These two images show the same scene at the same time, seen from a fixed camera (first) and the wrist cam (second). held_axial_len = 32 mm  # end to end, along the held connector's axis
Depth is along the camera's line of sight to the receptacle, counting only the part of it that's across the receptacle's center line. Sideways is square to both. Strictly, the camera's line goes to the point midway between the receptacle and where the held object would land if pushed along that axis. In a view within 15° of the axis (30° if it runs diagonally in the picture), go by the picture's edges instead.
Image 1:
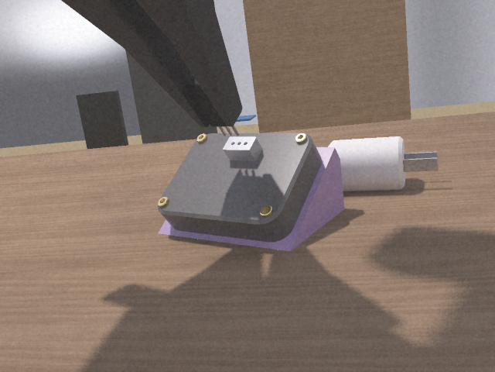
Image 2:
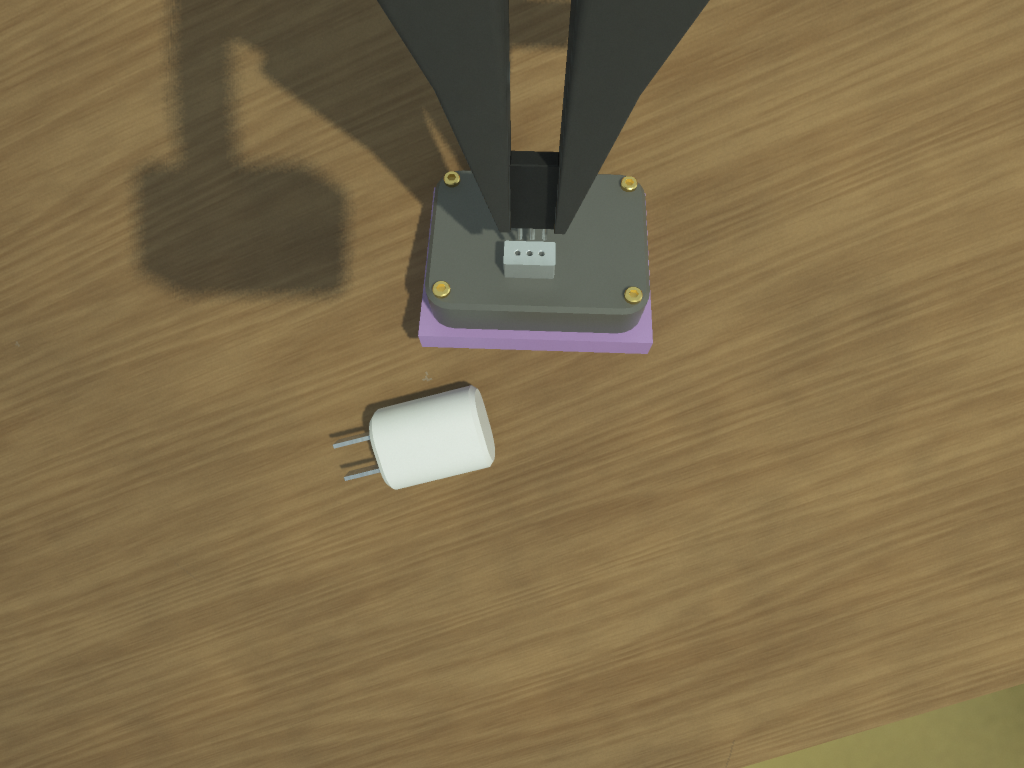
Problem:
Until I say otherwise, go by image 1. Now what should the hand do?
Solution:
Shift the held connector 1 mm to the right. Then slide it straight in.
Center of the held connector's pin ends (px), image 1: (231, 134)
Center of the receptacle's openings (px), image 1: (239, 143)
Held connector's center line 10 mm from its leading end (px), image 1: (221, 118)
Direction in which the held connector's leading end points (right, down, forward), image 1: [0.41, 0.65, 0.65]
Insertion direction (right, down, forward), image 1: [0.41, 0.65, 0.65]
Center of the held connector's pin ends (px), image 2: (532, 238)
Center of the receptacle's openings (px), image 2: (529, 253)
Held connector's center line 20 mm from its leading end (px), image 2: (533, 191)
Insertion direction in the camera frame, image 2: [0.00, 0.36, 0.93]
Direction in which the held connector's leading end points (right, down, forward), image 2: [0.00, 0.36, 0.93]
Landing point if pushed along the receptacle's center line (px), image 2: (531, 250)
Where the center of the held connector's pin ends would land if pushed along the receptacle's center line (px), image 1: (237, 144)
